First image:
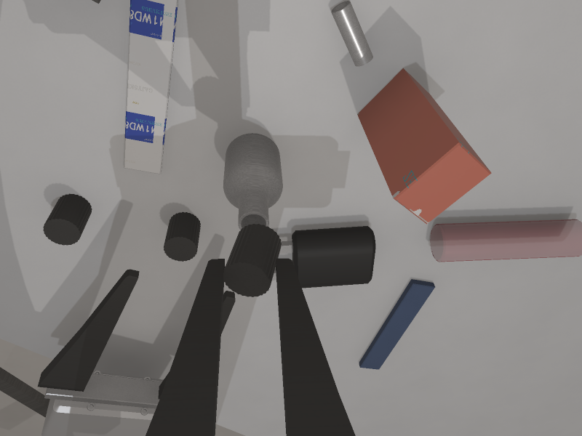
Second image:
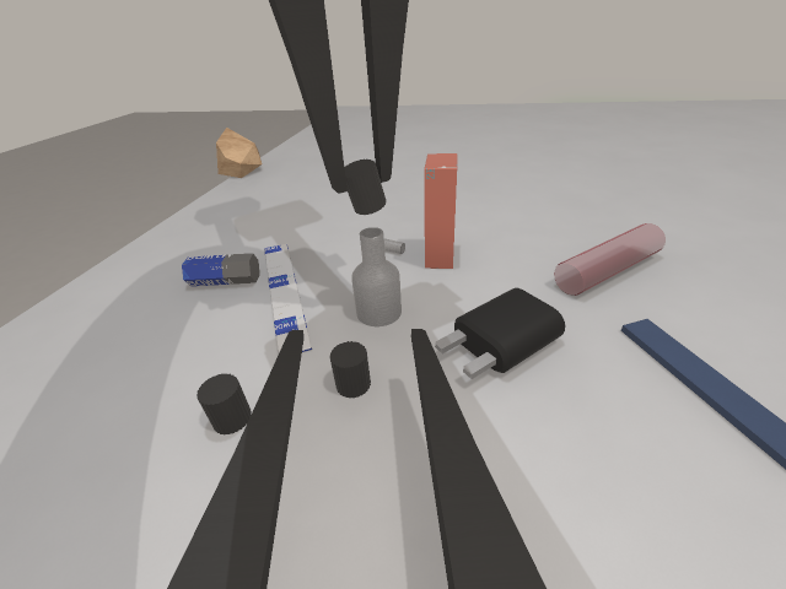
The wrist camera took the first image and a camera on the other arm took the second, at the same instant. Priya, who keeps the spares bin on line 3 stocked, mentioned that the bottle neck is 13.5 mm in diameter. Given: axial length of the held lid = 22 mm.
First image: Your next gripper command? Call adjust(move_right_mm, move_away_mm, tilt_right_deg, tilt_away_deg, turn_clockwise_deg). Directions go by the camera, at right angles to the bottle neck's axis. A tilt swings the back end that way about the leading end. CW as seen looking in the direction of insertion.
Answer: adjust(-2.3, 2.9, 14, -1, 0)
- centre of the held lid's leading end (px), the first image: (259, 241)
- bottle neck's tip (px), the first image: (253, 224)
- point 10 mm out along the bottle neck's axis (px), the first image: (253, 239)
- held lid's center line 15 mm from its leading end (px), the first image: (250, 266)
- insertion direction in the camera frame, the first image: [-0.07, -0.62, 0.79]
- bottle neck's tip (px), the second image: (371, 232)
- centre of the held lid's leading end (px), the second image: (370, 205)
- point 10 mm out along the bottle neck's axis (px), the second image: (369, 216)
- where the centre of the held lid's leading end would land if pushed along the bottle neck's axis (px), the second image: (372, 229)
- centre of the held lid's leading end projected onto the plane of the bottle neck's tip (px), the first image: (258, 218)
